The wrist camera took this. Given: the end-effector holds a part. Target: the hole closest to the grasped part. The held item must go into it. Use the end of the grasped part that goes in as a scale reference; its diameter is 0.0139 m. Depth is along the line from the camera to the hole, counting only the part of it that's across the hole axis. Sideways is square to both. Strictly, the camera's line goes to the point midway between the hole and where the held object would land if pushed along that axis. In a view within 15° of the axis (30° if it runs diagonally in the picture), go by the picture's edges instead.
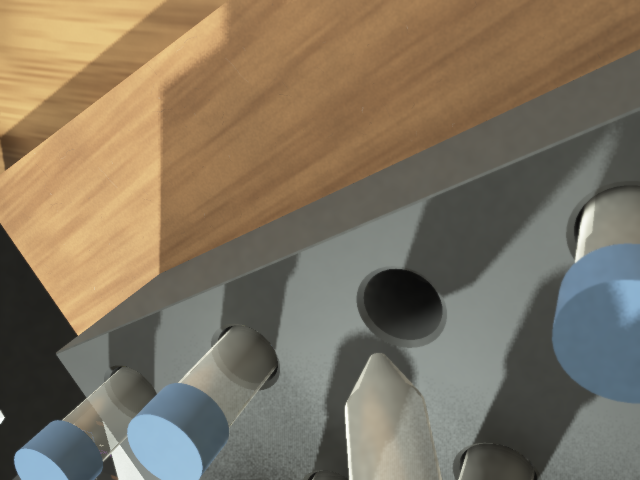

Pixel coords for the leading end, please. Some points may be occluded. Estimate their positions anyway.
(378, 359)

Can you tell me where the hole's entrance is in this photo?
(400, 308)

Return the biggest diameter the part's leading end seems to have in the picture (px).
18 px

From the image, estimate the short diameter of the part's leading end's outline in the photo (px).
14 px

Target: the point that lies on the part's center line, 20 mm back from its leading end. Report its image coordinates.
(390, 444)

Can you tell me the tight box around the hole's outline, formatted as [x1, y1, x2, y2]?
[362, 271, 440, 342]

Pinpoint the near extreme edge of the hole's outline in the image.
(417, 277)

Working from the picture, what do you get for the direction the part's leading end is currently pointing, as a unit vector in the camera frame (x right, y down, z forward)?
[-0.02, -0.52, 0.85]

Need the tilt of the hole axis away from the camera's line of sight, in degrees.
36°

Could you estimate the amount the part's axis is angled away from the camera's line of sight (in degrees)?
43°

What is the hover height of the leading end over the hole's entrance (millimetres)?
7 mm

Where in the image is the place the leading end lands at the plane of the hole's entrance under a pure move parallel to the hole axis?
(388, 340)

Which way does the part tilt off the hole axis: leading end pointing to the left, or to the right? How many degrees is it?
left, 24°

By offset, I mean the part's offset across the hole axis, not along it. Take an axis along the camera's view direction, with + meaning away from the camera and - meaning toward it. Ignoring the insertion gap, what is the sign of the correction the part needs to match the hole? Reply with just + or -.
-

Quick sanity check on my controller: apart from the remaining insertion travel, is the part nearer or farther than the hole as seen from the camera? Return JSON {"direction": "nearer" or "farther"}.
{"direction": "farther"}
